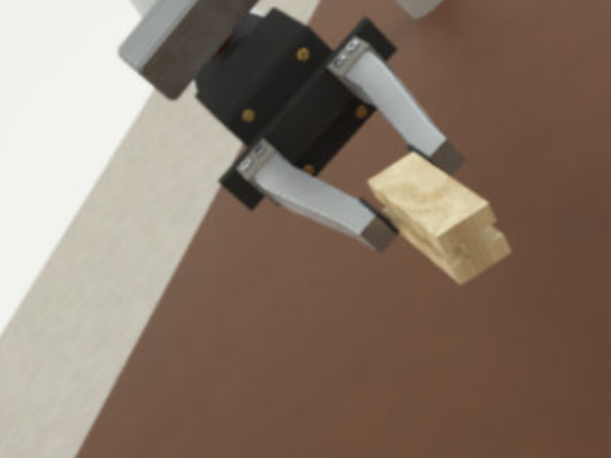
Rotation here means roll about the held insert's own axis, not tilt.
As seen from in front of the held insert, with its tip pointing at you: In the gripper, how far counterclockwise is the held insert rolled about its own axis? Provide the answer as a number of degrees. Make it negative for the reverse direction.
-17

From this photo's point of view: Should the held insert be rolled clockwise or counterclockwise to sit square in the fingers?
Counterclockwise

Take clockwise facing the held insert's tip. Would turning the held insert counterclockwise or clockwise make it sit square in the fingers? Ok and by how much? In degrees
17 deg counterclockwise

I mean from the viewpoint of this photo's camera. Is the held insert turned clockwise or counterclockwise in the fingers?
Clockwise
